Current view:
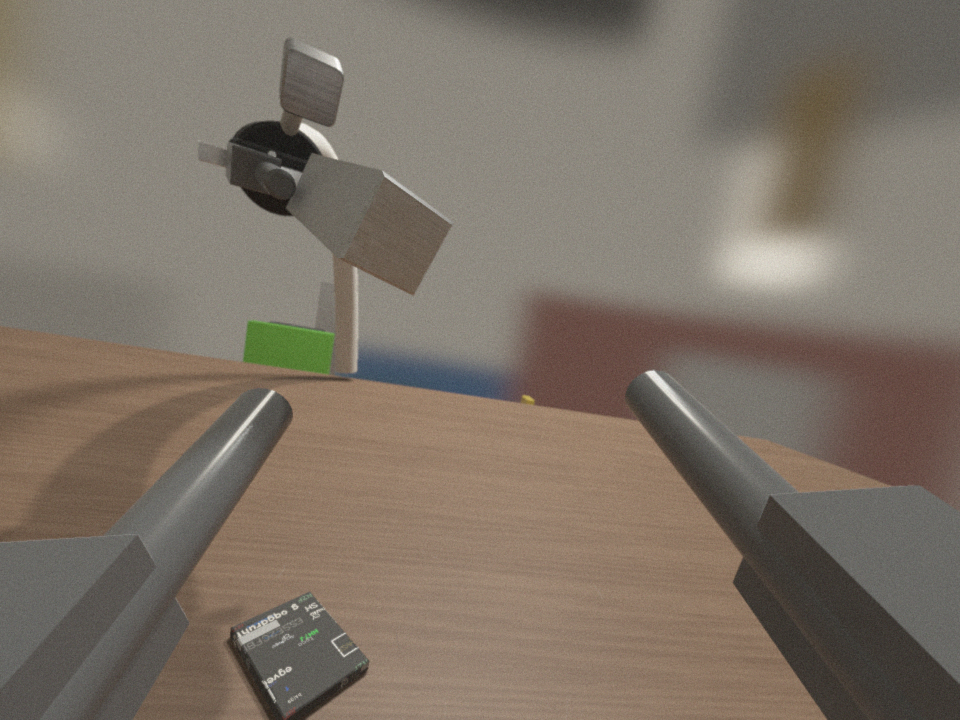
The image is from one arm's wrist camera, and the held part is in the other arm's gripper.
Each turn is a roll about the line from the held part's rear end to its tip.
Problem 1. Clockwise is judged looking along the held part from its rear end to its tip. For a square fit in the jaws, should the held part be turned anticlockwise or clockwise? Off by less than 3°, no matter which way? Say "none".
clockwise
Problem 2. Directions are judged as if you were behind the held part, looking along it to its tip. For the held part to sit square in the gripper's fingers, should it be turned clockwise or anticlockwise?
clockwise
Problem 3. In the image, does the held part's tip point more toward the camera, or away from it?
toward
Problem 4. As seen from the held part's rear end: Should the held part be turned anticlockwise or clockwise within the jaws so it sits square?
clockwise
